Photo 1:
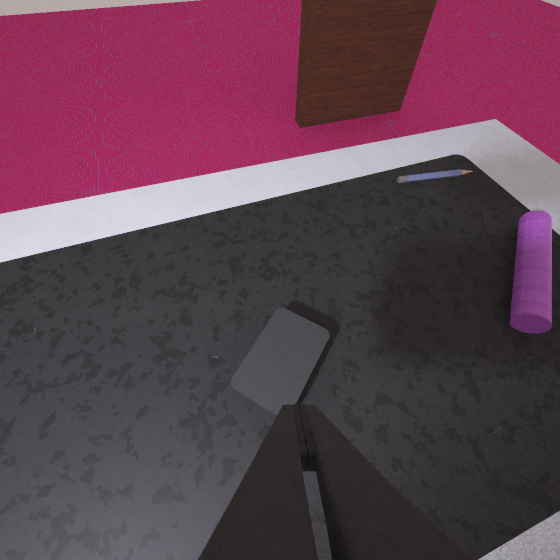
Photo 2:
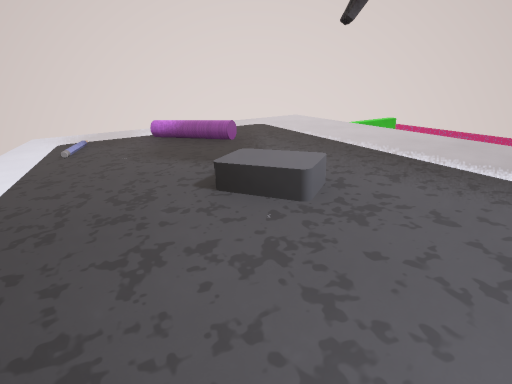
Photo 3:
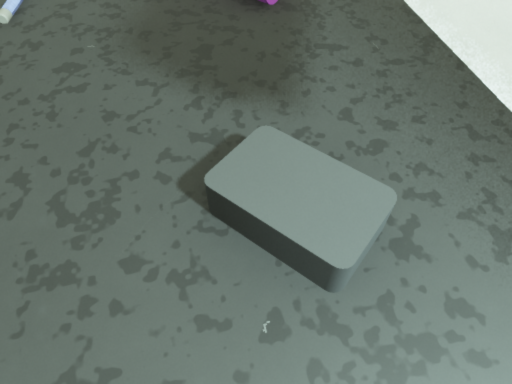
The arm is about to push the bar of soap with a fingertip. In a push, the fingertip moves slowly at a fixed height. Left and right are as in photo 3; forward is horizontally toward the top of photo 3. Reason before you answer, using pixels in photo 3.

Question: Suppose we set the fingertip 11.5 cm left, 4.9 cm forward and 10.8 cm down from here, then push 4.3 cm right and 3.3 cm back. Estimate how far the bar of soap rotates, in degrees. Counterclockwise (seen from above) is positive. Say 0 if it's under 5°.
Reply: Center of mass: [296, 201]
Path: [184, 142] to [261, 188]
The line of the push goes through the center of mass.
That leaves almost no lever to turn it.
Answer: 0
